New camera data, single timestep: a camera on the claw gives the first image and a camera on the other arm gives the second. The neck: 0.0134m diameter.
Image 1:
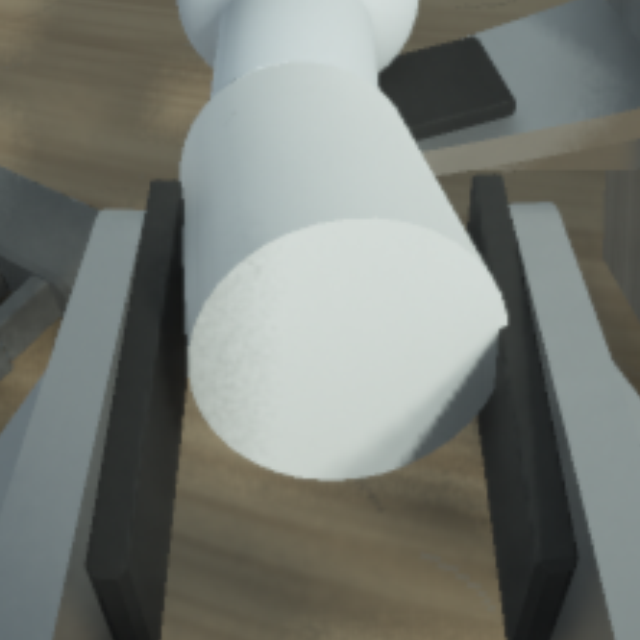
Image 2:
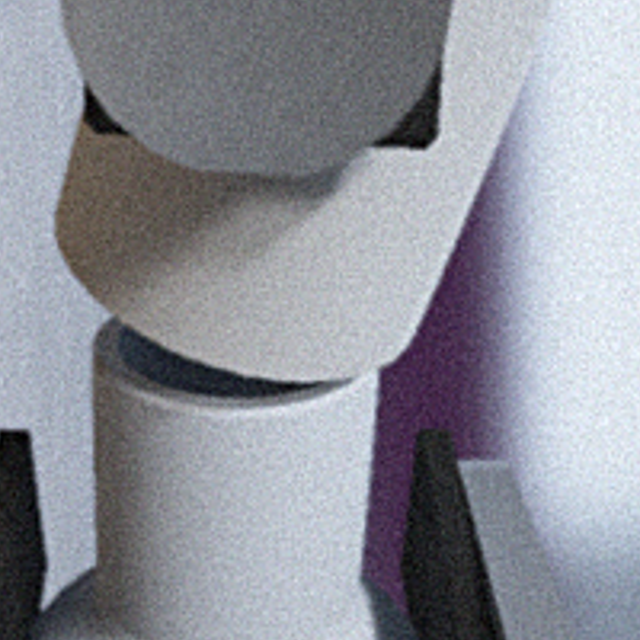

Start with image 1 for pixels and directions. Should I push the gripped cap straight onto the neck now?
No. Tilt the gripped cap's rear end 7° to the left and 16° further from the camera, pivoting on its leading end. Then push it straight on.
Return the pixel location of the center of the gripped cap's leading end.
x=296, y=169
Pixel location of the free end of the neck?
x=294, y=135
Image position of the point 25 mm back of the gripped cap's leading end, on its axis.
x=350, y=356
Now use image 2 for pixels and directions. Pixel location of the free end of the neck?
x=235, y=342
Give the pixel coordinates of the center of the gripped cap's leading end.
x=237, y=263
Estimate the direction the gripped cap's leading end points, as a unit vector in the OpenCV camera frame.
[-0.28, 0.88, 0.40]
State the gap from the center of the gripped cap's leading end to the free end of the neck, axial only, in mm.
4 mm
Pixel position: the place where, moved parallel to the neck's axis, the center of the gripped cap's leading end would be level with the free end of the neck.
x=234, y=344
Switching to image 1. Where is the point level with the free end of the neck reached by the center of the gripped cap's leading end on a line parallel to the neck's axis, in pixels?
x=297, y=135
